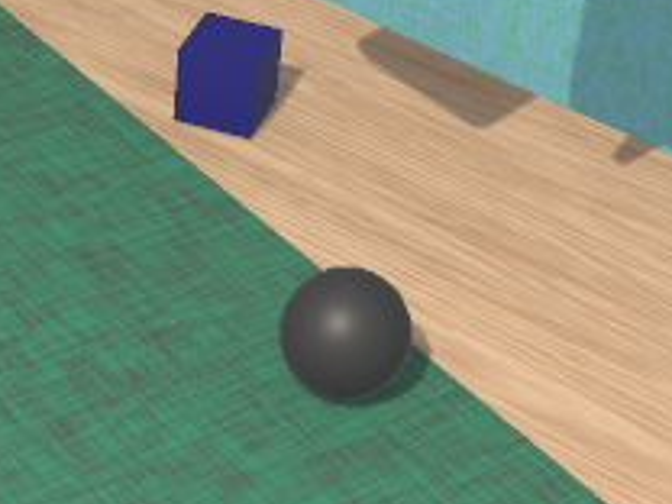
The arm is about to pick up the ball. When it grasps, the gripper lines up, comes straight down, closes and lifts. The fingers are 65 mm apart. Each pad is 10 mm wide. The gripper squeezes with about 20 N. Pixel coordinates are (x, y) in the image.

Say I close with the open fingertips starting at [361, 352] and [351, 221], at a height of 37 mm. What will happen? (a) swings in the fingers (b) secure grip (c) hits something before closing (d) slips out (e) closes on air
d
